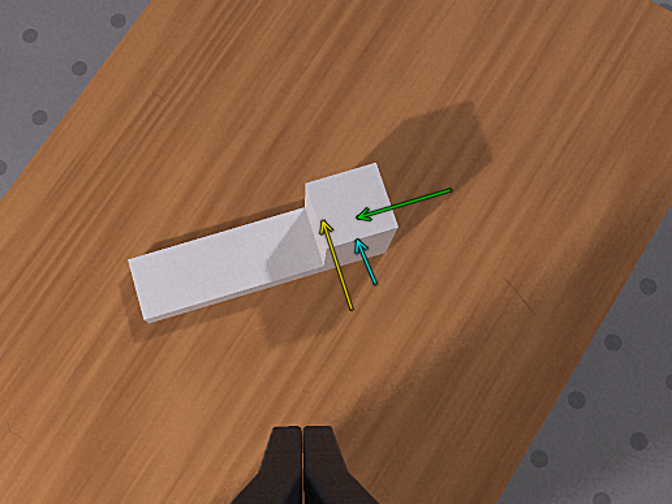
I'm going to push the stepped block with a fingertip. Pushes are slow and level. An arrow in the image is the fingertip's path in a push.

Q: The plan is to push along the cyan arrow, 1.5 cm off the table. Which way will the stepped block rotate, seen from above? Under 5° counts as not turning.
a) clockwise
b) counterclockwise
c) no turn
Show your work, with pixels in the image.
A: The push goes from (375, 283) to (357, 240).
In the image, it goes mostly up.
The center of mass is at (296, 239).
The push's line passes right of the center of mass.
Pushing up, right of the center of mass, turns it counterclockwise.
Answer: b
